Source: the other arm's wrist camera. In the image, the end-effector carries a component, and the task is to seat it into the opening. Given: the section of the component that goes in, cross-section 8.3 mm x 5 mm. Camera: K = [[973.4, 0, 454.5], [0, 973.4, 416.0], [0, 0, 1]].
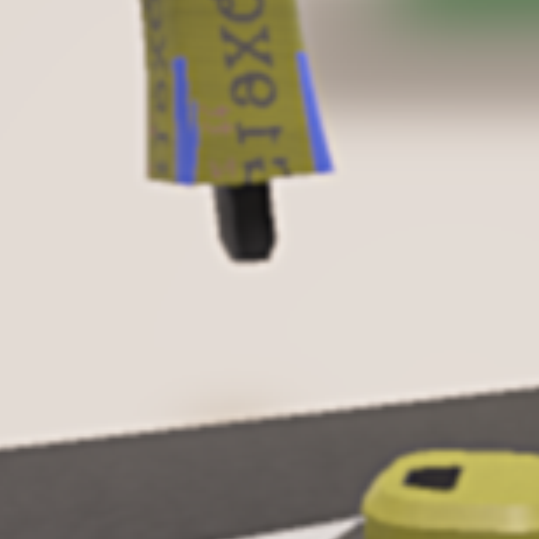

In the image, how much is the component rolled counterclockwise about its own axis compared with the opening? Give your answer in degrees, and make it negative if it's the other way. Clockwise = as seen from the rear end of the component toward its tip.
39
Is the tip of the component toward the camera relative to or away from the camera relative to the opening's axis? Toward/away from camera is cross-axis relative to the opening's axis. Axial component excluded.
Away
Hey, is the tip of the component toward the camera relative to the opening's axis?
No
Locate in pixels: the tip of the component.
[248, 261]
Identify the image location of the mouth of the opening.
[432, 477]
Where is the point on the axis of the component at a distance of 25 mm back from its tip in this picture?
[218, 24]
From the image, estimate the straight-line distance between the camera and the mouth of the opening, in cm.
10.8 cm
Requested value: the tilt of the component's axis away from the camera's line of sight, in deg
82 degrees
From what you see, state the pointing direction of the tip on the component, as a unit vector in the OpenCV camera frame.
[0.06, 0.95, 0.31]
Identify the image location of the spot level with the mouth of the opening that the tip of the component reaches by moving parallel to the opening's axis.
[260, 454]
